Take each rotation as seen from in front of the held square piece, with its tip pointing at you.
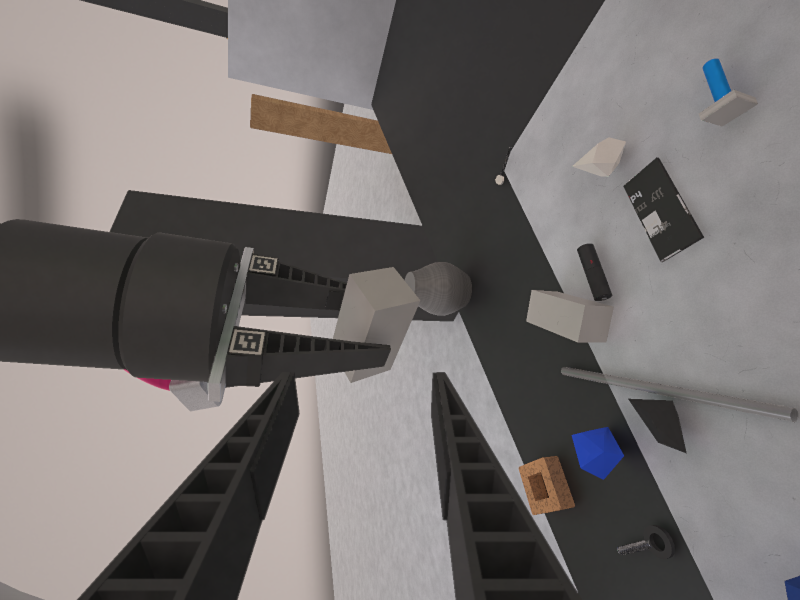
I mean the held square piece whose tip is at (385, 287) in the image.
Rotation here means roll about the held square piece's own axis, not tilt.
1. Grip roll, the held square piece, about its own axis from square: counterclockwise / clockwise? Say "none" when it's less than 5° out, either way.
Counterclockwise
